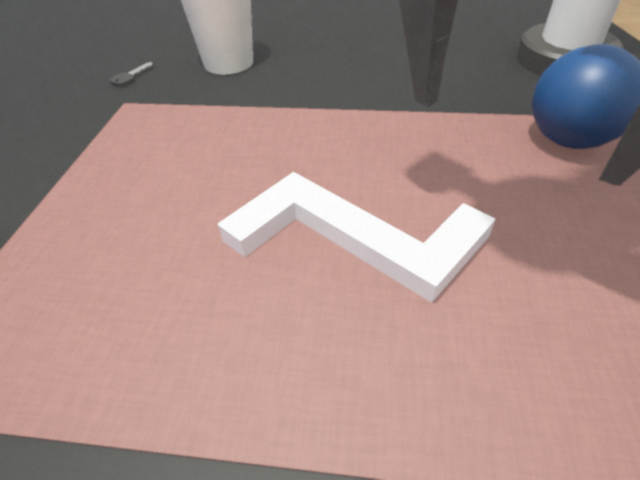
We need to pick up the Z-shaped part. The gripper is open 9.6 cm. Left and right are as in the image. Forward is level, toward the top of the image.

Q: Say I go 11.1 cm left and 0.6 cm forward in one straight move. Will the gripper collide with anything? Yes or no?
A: No
